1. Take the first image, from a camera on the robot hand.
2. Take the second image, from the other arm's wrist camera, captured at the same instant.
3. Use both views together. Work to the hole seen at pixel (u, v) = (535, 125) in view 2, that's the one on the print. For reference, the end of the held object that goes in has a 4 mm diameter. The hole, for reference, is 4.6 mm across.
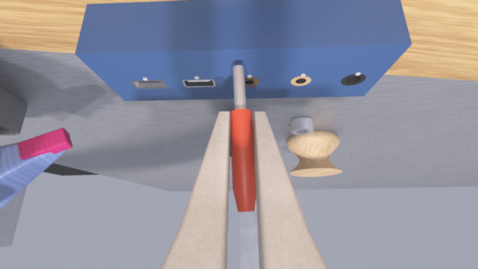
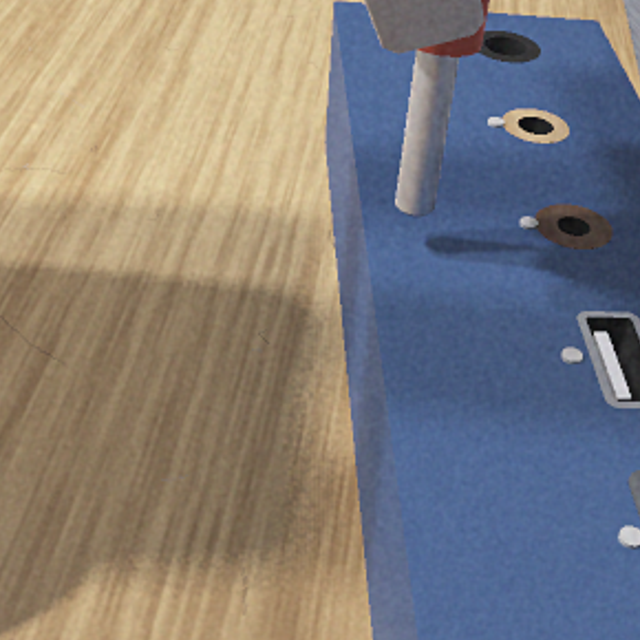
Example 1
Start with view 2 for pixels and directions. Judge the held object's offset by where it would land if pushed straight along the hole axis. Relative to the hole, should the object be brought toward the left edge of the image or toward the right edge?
It should be brought toward the right edge.
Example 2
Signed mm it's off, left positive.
11.8 mm
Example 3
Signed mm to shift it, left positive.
-11.8 mm
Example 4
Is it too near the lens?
Yes
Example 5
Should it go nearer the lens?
No
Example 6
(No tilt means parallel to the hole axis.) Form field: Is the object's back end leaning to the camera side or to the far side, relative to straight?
The back end leans 3° to the far side.
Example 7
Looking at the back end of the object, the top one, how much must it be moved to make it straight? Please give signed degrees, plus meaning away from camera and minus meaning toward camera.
-3°
